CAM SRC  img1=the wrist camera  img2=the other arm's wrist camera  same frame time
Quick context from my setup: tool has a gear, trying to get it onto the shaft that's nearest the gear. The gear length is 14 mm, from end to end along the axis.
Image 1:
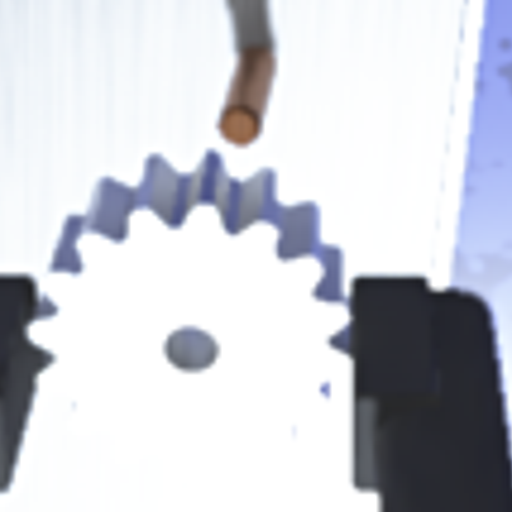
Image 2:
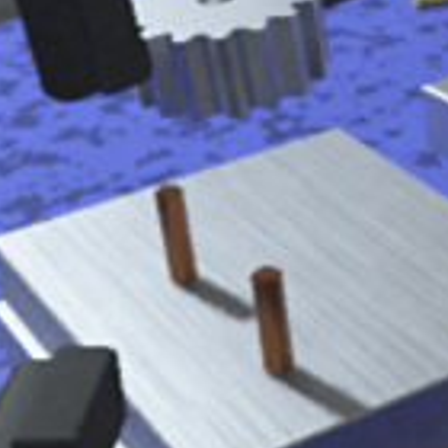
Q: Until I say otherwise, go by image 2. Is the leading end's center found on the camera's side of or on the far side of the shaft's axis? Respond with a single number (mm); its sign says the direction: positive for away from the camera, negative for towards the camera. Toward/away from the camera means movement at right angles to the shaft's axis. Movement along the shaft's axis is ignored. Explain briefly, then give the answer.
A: Image 2: leading end at (233, 75), shaft at (265, 272)
Image 1: leading end at (200, 284), shaft at (239, 129)
Let g be the gap along the axis, d the offset away from image 2's camera, and s the offset to the right in image 2
s ≈ -0.8 mm
In image 2 it looks 33.6 mm out along the axis: 0.87 g + 0.5 d = 33.6
In image 1 it looks 17.9 mm out along the axis: 0.43 g + 0.88 d - 0.2 s = 17.9
Solving: g = 37.6 mm, d = 1.8 mm
Answer: 1.8

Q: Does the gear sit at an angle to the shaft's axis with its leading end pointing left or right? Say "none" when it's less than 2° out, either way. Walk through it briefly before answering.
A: Leading end at (233, 75)
10 mm back along its center line: (221, 19)
If it were straight, that would be at (224, 18)
The difference has a component of 3.5 px left
At about 6.08 px/mm, that's 3.5 / 6.08 = 0.6 mm
Its rear end leans asin(0.6 / 10) = 3° that way, so its leading end points right
Answer: right

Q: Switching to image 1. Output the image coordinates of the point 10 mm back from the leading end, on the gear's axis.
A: (193, 330)

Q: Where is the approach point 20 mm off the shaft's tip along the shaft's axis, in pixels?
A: (219, 198)

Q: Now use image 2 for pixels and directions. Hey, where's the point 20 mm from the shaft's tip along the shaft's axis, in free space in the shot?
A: (251, 174)

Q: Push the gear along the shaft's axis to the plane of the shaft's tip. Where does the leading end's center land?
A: (261, 268)

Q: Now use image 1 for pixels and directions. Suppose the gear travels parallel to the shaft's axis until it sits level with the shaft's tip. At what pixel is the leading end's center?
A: (239, 140)
